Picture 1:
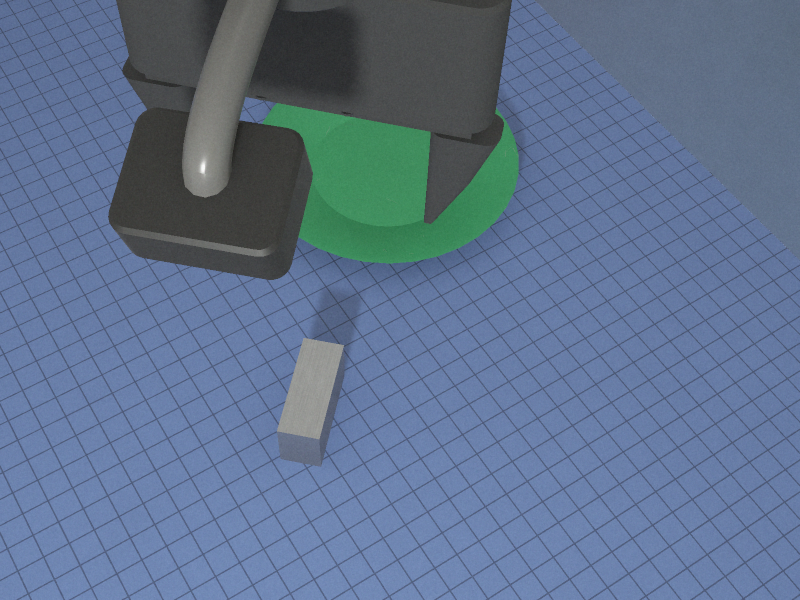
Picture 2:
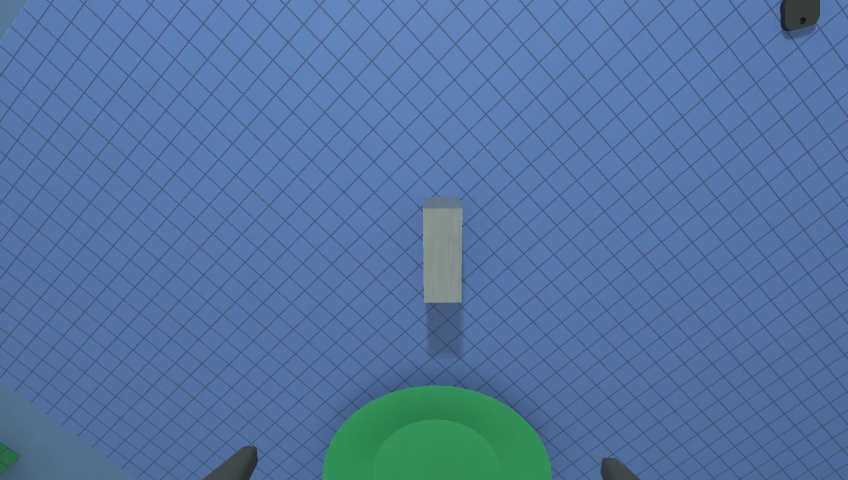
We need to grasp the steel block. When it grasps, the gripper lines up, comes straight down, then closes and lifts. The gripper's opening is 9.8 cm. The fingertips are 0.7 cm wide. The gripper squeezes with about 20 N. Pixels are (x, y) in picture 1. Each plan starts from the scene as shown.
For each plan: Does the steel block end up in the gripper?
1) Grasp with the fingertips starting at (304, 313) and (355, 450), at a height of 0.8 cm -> No.
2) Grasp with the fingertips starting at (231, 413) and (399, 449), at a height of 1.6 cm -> Yes.
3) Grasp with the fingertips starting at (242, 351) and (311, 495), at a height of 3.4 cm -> No.
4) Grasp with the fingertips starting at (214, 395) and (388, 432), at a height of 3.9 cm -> No.
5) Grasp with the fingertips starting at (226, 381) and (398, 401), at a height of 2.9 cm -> Yes.
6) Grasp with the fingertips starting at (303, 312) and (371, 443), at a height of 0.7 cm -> No.
